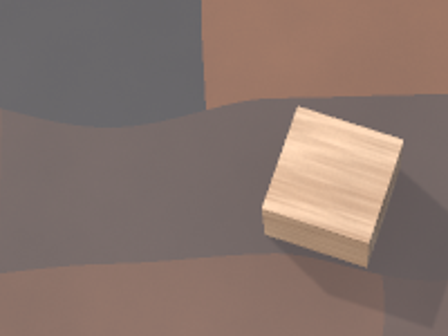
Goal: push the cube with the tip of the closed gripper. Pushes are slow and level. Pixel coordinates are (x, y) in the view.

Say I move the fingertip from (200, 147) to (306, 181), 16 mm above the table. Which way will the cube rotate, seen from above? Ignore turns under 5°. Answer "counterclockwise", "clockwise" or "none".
none
